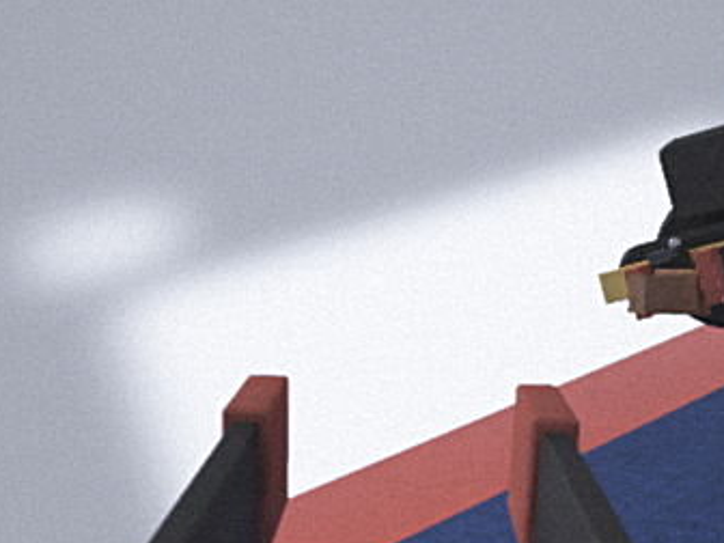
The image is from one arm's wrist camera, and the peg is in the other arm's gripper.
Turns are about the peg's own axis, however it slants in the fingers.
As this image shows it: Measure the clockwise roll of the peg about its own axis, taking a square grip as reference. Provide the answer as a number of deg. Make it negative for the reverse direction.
15
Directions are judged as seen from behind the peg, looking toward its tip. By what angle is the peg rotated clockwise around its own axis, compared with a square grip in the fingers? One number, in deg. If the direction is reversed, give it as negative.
-15
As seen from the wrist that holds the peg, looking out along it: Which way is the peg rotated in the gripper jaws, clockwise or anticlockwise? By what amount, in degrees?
15 deg anticlockwise
